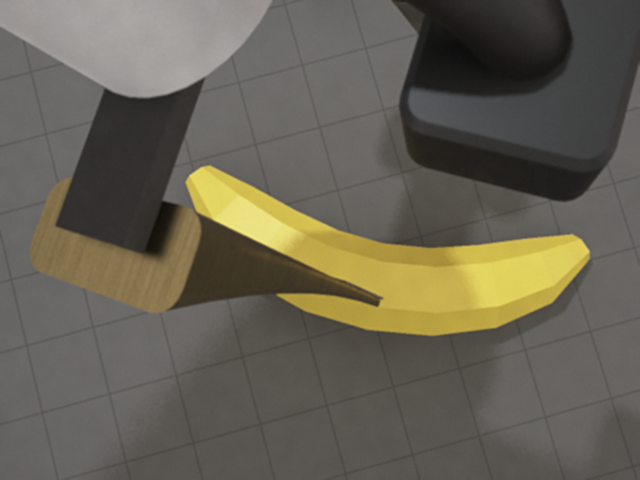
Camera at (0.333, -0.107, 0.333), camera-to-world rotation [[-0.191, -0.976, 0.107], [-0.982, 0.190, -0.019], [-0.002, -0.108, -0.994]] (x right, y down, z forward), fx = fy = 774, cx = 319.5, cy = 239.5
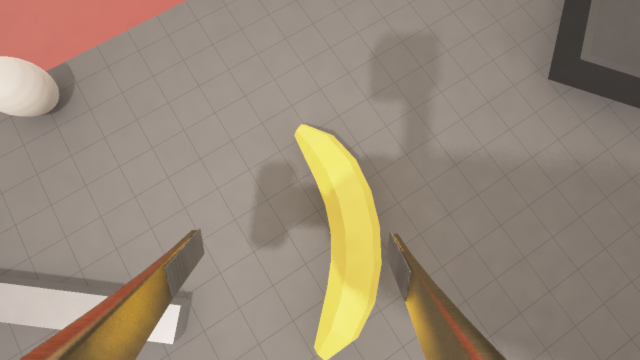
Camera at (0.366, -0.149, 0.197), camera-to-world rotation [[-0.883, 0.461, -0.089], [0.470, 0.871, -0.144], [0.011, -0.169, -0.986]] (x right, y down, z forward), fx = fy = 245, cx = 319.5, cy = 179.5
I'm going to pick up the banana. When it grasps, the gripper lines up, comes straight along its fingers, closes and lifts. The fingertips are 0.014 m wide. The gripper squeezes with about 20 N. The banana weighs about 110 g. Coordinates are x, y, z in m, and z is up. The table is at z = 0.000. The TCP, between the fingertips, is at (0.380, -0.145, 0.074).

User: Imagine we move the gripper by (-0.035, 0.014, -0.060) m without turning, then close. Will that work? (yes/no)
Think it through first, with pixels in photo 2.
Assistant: Open fingertips: (292, 228) and (415, 231)
Their height above the table: 0.014 m
Way in: clear.
The fingers overlap it by 0.023 m from their tips.
Width at the pads: 0.036 m
Once gripped, the pads press on it about 10° from head-on.
Weight: about 110 g
Center of mass: (344, 229)
The pads can hold that.
Answer: yes

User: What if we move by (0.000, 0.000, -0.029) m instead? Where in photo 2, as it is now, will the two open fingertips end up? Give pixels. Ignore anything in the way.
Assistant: (225, 237) and (374, 239)

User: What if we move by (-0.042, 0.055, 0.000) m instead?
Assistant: (333, 303) and (524, 306)

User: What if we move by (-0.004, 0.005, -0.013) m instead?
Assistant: (224, 244) and (391, 246)

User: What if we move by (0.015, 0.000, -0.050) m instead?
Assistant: (215, 246) and (348, 248)

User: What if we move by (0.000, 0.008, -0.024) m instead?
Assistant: (227, 250) and (382, 252)

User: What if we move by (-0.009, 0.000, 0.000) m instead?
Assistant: (220, 232) and (403, 235)
